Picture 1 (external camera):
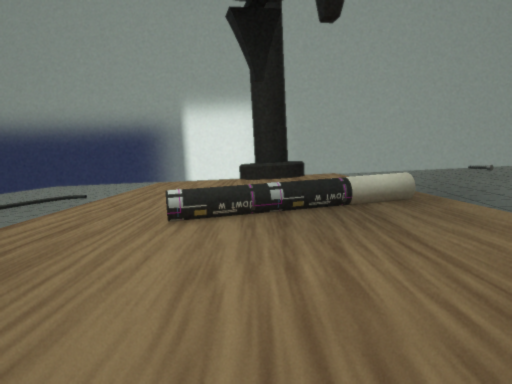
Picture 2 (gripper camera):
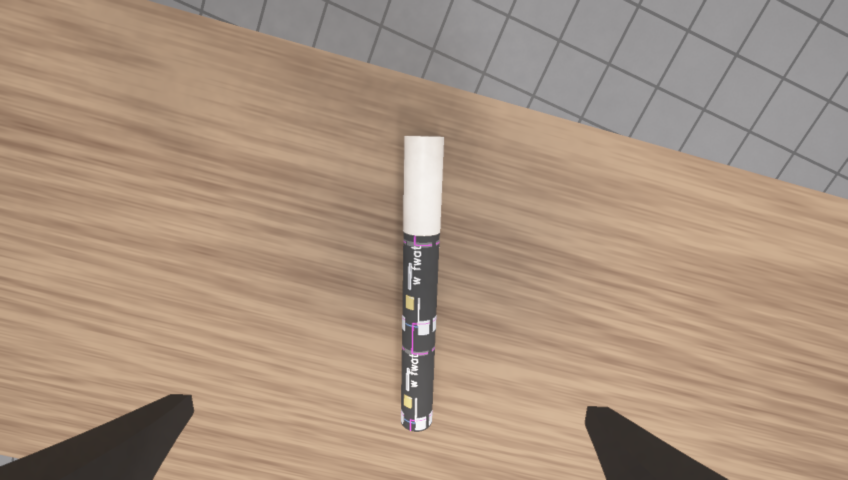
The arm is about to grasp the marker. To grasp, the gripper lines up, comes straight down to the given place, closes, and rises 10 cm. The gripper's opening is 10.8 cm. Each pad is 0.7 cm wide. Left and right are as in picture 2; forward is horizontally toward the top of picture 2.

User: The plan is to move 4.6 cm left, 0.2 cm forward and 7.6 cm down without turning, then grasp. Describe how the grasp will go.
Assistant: A finger hits the marker on the way in.

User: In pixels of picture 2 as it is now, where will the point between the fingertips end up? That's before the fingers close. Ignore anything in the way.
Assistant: [306, 288]

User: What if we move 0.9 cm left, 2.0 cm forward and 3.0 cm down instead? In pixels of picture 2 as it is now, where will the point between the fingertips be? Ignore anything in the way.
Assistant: [370, 295]
